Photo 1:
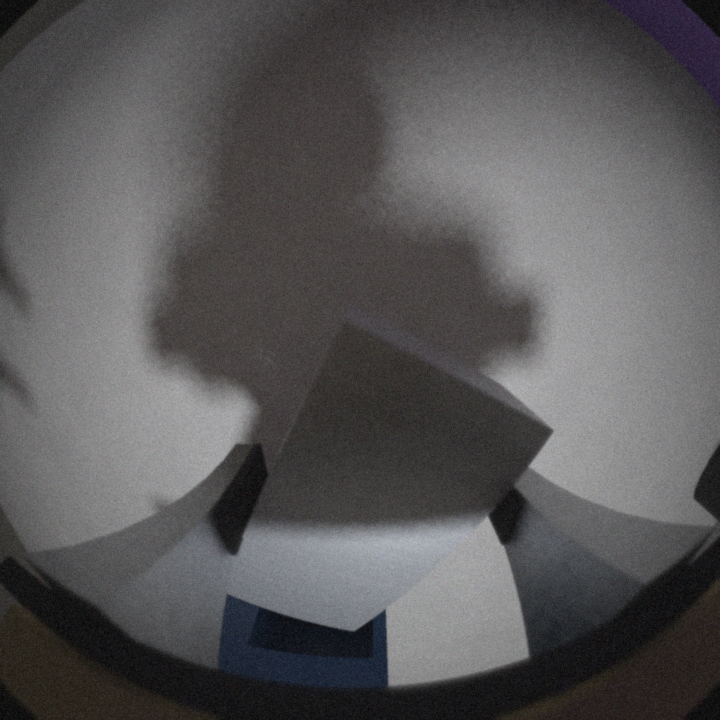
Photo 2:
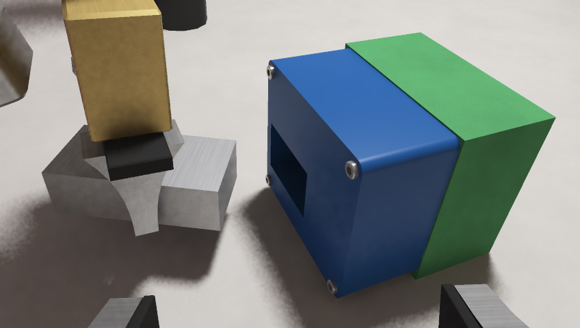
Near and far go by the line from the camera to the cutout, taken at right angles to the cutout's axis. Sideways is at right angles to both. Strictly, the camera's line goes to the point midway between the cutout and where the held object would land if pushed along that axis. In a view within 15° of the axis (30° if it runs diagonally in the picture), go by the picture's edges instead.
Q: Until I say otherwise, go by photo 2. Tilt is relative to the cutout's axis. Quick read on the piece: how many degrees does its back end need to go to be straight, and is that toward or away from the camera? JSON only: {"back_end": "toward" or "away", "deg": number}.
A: {"back_end": "toward", "deg": 22}
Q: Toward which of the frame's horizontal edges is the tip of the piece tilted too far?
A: Toward the bottom edge
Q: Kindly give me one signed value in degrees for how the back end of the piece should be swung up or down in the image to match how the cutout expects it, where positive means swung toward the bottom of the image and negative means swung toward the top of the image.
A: +20°
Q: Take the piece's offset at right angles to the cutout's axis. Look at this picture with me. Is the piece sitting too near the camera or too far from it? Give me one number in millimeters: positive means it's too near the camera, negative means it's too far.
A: +1.1 mm
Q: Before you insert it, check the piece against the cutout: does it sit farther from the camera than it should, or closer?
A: Closer
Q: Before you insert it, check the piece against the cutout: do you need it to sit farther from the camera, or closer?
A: Farther
